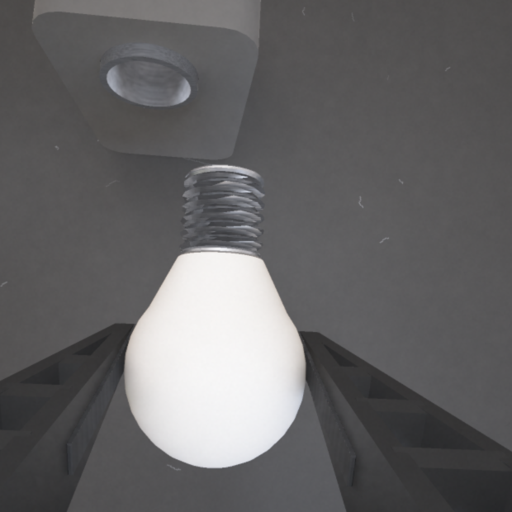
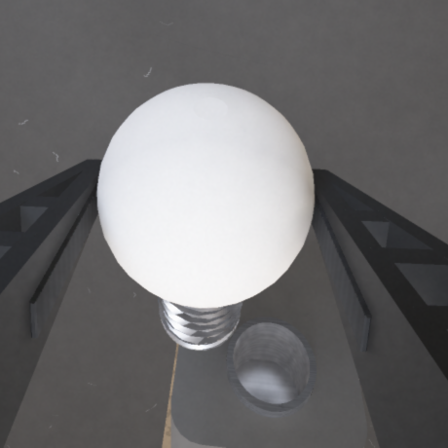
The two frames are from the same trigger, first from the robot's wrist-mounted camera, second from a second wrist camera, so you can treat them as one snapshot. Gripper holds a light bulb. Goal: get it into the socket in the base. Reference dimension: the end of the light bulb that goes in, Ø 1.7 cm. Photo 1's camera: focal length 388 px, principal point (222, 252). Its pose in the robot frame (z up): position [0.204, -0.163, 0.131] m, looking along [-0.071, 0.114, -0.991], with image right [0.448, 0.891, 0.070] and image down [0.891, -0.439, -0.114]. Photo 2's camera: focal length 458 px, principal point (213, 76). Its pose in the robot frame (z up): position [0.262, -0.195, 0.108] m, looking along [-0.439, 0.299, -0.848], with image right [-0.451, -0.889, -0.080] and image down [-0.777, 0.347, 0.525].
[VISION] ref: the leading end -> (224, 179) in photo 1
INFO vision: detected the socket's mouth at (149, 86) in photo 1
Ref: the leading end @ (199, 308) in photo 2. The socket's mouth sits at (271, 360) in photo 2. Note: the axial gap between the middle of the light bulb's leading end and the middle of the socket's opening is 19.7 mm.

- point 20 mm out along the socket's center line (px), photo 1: (142, 177)
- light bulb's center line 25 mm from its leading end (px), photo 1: (218, 301)
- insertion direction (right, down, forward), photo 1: [0.05, -0.99, 0.12]
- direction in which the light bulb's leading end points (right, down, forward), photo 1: [0.05, -0.98, 0.19]
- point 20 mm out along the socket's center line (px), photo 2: (282, 310)
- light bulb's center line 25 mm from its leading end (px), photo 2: (203, 235)
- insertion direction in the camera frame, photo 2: [-0.05, 0.85, 0.53]
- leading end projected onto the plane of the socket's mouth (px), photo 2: (197, 358)
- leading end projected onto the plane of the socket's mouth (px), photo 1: (229, 89)
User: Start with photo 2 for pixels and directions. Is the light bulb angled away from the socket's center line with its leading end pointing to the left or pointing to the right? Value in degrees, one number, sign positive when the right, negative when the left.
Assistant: 0
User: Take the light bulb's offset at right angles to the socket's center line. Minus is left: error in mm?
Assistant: -16.8 mm
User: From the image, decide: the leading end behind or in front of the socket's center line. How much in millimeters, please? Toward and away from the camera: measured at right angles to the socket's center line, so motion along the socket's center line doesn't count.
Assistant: 3.2 mm in front
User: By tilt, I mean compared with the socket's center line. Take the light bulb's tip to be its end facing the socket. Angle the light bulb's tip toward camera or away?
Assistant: toward
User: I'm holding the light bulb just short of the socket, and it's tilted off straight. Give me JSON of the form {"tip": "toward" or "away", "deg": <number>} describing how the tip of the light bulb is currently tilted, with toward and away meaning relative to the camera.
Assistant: {"tip": "away", "deg": 4}
